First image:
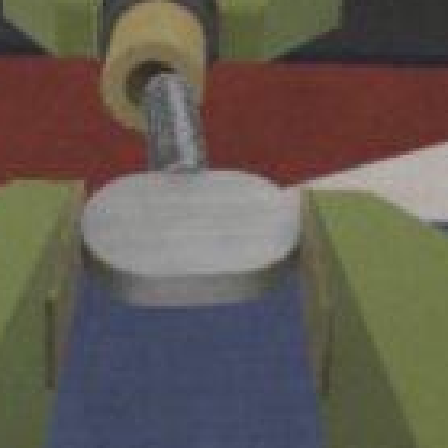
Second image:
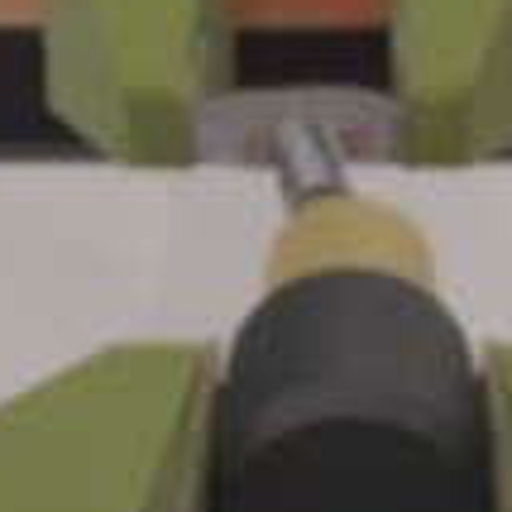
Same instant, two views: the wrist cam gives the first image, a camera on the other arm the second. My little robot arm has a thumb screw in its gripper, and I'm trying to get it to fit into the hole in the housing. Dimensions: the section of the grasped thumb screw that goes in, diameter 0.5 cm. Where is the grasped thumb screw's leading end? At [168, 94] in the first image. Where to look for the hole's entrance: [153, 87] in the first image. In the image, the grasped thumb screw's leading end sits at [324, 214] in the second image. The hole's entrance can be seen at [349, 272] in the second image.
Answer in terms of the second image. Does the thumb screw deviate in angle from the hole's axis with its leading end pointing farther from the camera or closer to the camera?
closer
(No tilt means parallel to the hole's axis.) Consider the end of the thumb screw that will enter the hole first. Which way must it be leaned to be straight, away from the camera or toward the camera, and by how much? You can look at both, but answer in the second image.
Away from the camera, 6°
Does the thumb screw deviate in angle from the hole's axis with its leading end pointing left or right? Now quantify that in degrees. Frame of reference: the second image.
7° right
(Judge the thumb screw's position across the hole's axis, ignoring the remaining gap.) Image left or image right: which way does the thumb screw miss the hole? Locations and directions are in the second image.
Image left
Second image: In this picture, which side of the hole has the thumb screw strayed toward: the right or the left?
It has strayed toward the left.
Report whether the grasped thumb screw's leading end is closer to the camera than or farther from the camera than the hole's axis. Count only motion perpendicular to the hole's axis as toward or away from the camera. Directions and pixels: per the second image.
closer
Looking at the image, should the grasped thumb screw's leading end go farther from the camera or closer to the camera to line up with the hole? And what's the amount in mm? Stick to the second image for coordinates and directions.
2 mm farther
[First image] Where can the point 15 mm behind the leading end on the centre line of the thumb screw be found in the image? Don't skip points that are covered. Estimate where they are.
[183, 193]
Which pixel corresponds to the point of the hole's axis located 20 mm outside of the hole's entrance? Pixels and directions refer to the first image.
[140, 194]
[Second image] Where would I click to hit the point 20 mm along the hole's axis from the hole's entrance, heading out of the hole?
[349, 143]
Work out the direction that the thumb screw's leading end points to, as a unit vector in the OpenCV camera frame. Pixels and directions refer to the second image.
[0.13, 0.13, -0.98]
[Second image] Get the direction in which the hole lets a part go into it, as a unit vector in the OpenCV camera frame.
[0.00, 0.23, -0.97]
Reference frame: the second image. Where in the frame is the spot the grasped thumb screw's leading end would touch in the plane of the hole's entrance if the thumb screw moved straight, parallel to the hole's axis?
[322, 249]
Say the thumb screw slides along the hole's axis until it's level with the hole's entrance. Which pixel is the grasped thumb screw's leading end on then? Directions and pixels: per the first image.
[169, 73]
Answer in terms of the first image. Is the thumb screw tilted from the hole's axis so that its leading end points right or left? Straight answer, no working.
left
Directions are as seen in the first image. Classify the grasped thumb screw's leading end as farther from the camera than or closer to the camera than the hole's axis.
closer
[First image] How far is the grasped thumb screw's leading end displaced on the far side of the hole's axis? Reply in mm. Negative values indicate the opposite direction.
-2
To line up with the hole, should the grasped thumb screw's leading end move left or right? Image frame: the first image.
left
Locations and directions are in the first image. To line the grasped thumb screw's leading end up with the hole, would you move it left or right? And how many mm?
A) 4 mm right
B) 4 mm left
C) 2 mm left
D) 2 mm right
C
